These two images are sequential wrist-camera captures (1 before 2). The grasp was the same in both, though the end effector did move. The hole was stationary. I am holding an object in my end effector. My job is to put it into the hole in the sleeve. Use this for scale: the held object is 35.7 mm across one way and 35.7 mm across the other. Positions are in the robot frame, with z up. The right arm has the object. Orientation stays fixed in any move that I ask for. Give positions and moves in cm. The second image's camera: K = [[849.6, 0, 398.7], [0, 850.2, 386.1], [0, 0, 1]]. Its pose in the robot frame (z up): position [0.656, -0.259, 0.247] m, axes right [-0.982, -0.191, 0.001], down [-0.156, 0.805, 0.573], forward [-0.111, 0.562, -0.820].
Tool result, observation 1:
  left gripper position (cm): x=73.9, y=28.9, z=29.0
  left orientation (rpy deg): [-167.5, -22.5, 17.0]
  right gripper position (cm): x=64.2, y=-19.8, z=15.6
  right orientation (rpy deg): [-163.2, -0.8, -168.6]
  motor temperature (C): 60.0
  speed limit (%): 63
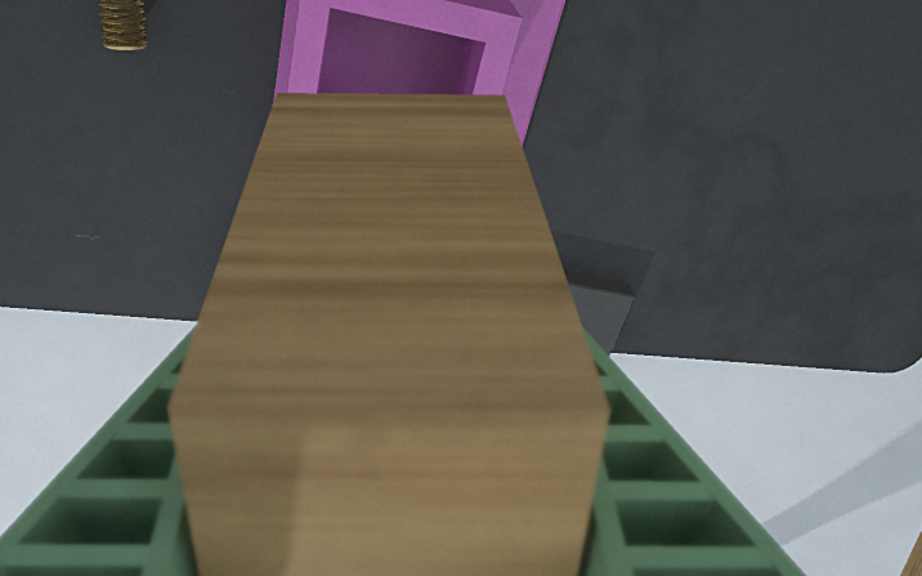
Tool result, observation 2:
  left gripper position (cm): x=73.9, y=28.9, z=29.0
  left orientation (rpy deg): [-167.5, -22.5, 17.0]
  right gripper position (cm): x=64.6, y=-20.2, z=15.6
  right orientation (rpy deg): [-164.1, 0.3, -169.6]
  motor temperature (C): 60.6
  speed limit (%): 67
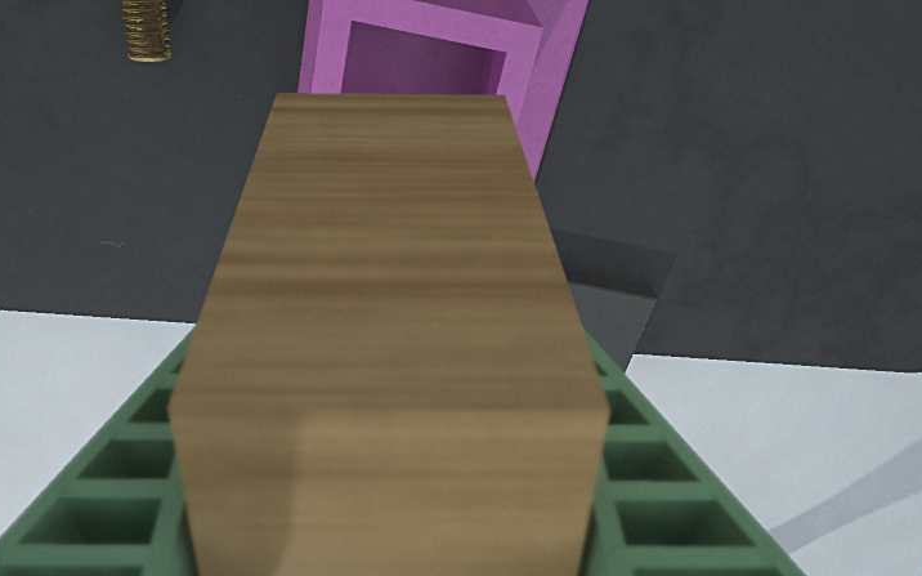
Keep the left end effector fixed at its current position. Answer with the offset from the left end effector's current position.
x=0.0, y=0.0, z=0.0
